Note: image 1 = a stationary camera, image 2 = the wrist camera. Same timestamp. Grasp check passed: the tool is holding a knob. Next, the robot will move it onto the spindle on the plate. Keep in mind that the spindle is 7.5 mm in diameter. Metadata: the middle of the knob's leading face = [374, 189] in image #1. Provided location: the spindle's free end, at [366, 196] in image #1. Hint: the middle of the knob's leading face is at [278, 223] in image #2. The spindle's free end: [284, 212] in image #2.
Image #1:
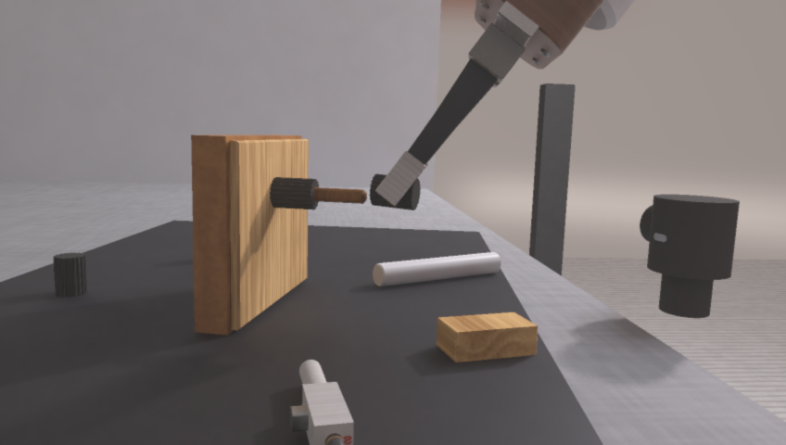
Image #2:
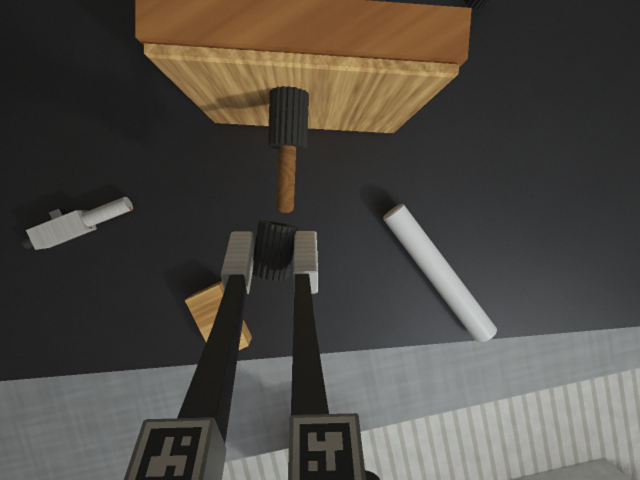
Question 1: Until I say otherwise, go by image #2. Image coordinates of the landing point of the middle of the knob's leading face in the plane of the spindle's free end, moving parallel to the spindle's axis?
[279, 212]
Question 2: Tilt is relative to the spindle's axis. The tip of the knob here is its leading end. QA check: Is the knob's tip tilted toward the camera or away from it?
The tip is tilted 4° toward the camera.
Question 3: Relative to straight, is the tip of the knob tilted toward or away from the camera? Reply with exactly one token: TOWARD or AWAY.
TOWARD
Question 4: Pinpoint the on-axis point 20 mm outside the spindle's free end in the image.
[282, 258]
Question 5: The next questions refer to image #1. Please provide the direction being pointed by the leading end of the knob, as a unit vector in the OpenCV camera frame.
[-0.95, -0.13, 0.29]
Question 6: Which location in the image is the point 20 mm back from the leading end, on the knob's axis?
[411, 194]
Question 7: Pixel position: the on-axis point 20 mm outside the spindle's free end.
[403, 198]
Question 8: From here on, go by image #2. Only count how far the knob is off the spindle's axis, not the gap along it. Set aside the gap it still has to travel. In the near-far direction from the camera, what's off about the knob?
It's too near the camera.
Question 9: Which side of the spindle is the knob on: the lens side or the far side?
the lens side
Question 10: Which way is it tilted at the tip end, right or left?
right
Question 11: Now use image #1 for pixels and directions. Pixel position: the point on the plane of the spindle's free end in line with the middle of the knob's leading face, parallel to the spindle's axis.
[365, 189]
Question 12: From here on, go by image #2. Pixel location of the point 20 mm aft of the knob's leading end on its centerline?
[270, 269]
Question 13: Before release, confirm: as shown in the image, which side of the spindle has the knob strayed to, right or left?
Left
